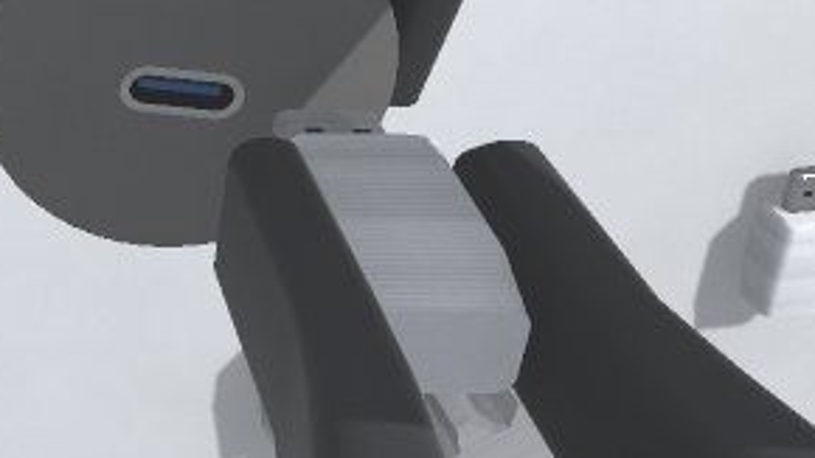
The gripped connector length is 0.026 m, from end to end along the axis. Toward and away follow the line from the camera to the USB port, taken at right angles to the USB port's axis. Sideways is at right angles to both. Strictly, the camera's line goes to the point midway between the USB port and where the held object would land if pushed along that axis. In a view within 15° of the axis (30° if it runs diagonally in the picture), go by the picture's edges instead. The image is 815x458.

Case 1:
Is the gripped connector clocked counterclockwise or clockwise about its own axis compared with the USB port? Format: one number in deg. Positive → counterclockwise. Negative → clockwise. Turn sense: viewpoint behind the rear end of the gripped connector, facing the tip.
6
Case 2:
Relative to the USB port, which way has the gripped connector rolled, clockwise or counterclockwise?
Counterclockwise
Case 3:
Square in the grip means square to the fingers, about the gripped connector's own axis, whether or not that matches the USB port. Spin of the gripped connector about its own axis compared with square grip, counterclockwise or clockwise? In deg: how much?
0°
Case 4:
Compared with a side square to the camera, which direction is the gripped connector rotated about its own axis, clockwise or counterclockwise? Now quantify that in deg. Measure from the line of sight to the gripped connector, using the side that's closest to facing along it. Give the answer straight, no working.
Clockwise, 31°
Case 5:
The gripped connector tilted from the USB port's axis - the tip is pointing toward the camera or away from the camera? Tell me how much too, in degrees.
0°
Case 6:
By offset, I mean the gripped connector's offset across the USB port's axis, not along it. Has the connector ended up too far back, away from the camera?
Yes
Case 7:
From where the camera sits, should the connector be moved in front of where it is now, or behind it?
in front
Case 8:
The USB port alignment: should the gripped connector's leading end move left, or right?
Left
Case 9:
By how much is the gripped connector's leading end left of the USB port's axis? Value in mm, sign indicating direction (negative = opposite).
-9.1
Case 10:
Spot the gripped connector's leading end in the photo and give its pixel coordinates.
(324, 122)
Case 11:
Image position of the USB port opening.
(182, 92)
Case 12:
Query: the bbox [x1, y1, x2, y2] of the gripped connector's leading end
[271, 108, 376, 135]
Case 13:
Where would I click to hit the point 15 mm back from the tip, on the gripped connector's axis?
(388, 243)
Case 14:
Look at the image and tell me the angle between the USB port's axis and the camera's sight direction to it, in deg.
34°
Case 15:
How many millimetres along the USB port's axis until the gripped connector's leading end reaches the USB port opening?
2.5 mm
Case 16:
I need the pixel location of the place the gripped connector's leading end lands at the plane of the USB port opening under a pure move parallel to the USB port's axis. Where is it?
(314, 104)
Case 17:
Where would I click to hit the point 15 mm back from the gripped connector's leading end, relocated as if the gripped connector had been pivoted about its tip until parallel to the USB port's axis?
(388, 243)
